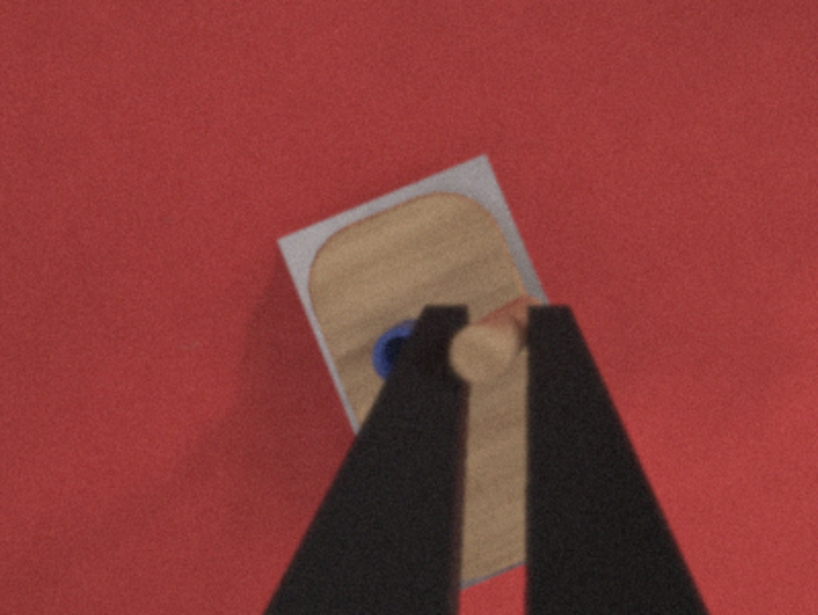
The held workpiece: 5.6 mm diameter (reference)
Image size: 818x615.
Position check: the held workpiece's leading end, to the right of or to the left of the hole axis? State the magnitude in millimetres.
right, 19.2 mm
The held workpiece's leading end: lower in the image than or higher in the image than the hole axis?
higher
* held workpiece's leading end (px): (526, 316)
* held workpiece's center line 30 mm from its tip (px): (481, 351)
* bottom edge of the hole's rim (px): (400, 378)
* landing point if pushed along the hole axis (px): (527, 302)
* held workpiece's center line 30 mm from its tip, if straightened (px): (521, 352)
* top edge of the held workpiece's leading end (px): (526, 295)
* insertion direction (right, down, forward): [0.00, 0.05, 1.00]
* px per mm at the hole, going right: 6.6
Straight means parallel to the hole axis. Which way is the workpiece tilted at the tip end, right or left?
Right
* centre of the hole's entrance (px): (400, 357)
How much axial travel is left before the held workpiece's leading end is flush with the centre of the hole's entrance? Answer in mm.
Unclear from nearly end-on: about 11 to 26 mm. A look from the side would help.
